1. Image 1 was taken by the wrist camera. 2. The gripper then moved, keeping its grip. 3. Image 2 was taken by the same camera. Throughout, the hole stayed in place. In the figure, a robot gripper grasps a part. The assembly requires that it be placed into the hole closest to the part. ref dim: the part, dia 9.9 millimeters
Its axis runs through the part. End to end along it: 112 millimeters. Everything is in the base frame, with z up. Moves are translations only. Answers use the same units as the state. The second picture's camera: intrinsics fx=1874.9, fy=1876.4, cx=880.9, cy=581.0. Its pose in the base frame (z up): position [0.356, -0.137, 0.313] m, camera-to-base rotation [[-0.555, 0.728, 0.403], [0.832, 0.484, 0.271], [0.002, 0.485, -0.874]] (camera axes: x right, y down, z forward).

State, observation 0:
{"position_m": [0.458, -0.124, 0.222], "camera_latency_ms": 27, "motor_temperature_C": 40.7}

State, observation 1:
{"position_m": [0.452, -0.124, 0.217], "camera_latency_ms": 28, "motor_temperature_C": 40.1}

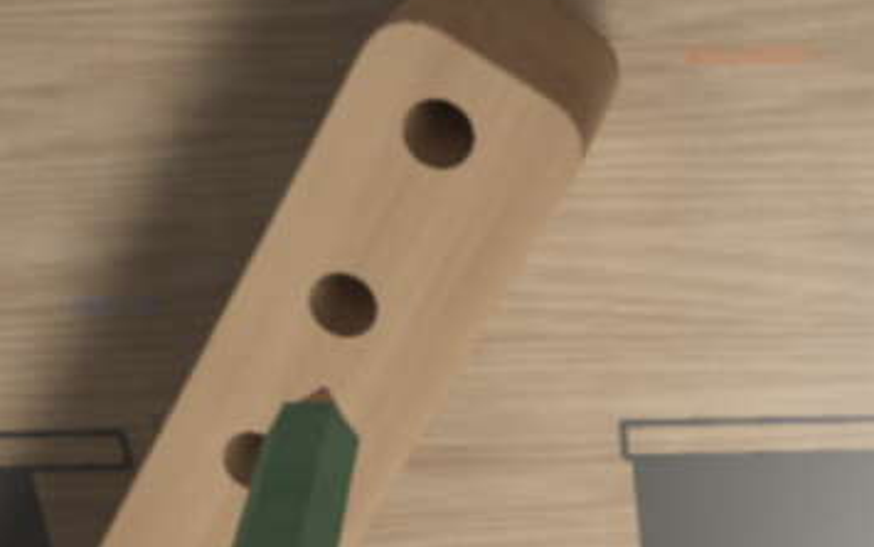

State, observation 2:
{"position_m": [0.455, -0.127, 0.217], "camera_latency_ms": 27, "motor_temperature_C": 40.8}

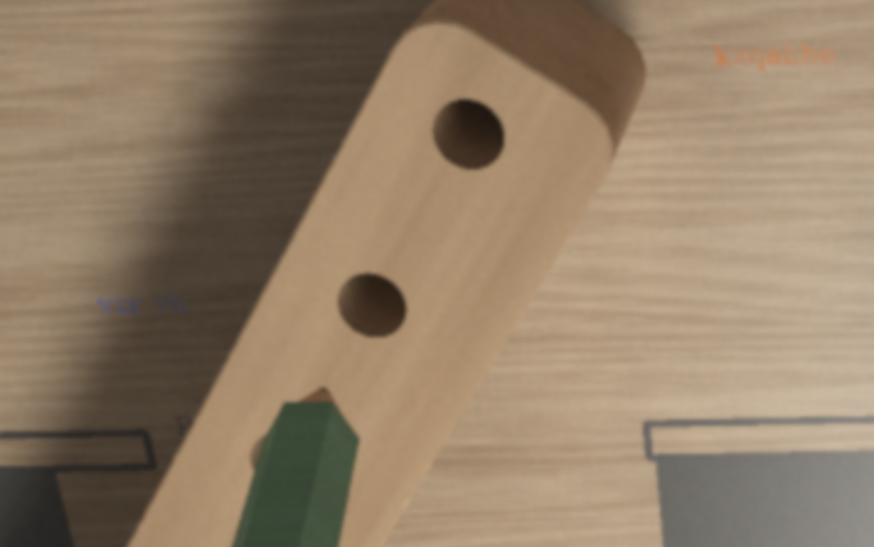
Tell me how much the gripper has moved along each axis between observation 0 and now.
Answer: [-0.003, -0.003, -0.005]
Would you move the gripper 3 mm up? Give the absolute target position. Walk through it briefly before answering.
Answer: Now at [0.455, -0.127, 0.217]
Move by [0.000, 0.000, 0.003]
x: 0.455 + 0.000 = 0.455
y: -0.127 + 0.000 = -0.127
z: 0.217 + 0.003 = 0.220
Final answer: [0.455, -0.127, 0.220]
